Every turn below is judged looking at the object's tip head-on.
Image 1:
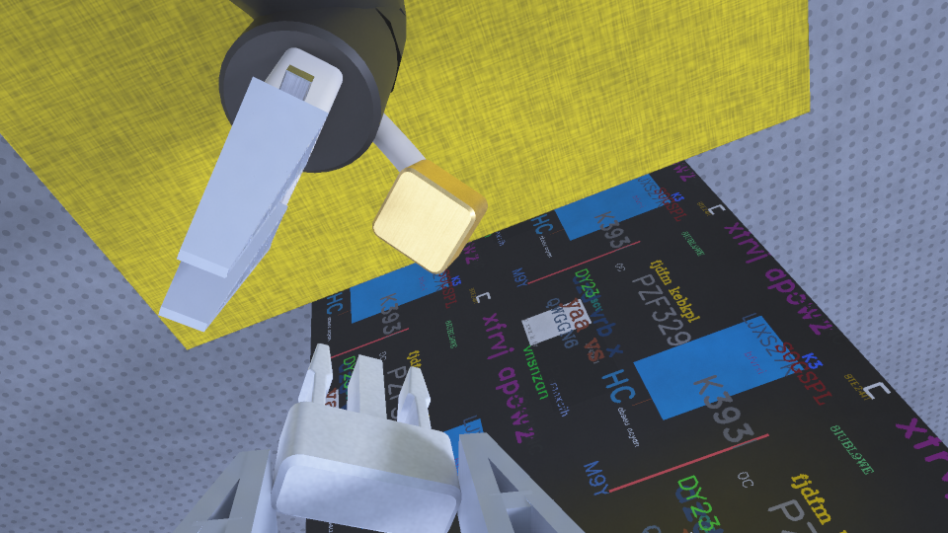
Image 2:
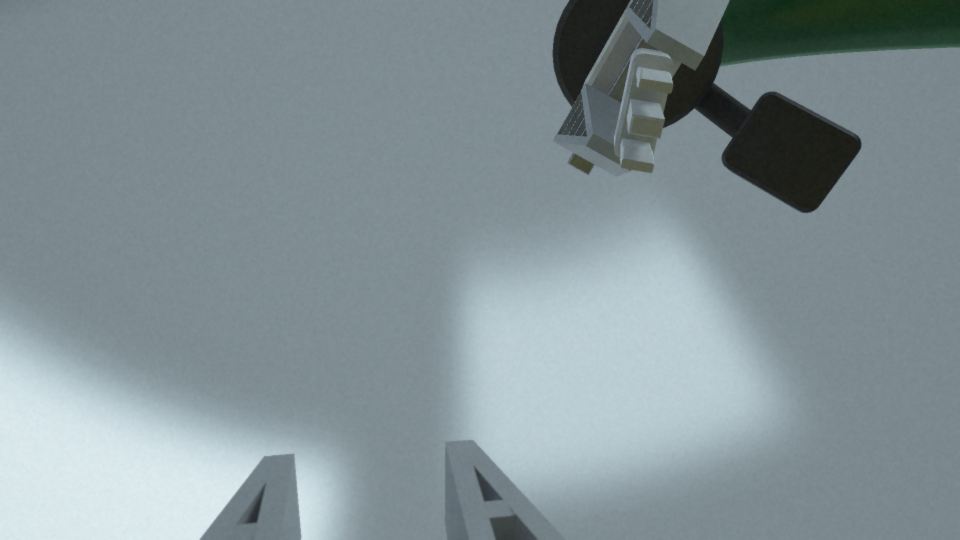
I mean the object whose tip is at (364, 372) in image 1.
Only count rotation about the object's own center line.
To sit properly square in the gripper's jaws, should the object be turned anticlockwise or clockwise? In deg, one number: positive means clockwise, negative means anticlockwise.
19
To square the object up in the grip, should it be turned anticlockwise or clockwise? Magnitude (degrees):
clockwise, 19 deg
